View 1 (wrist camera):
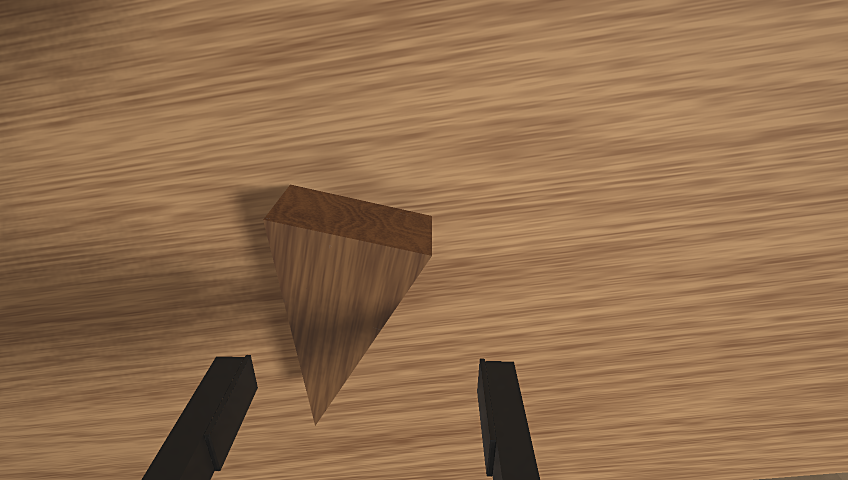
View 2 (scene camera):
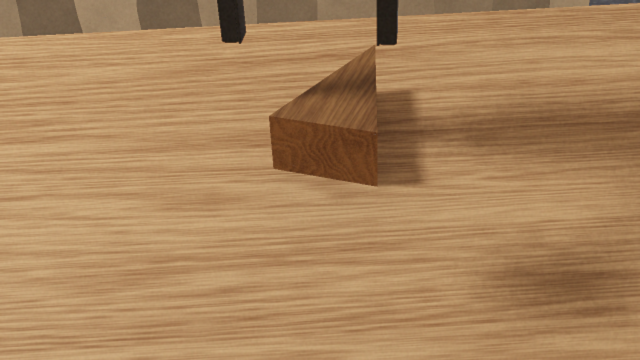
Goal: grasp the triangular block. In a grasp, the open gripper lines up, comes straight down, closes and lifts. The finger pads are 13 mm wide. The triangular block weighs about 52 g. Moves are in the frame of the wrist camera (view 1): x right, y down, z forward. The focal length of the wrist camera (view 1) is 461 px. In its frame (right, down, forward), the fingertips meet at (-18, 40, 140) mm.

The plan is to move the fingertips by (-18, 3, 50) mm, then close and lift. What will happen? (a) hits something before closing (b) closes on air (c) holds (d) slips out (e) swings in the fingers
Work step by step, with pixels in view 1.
Open fingertips: (254, 343) and (419, 346)
Their height above the table: 22 mm
Way in: clear.
The fingers overlap it by 11 mm from their tips.
Width at the pads: 26 mm
Once gripped, the pads press on it about 15° from head-on.
Weight: about 52 g
Center of mass: (343, 286), 25 mm horizontally from the middle of where it's gripped
The pads can hold that.
Answer: c

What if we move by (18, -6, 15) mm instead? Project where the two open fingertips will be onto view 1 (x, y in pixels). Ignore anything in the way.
(324, 341) and (527, 344)

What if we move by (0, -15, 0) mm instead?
(254, 322) and (478, 325)

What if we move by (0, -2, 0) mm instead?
(254, 363) and (478, 367)
